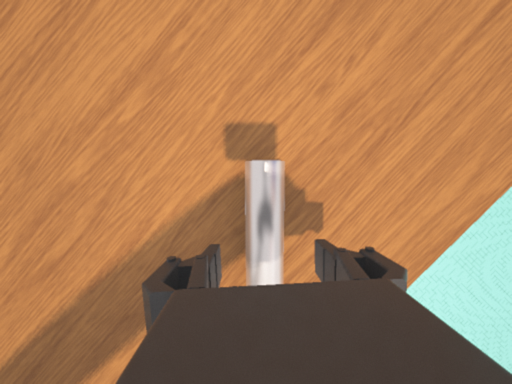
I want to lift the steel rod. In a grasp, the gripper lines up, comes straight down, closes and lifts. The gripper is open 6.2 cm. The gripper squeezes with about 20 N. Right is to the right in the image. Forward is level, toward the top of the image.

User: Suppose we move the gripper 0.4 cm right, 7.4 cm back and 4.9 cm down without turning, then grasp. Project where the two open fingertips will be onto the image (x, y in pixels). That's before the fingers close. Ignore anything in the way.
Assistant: (233, 311) and (298, 308)

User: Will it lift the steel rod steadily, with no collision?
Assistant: No
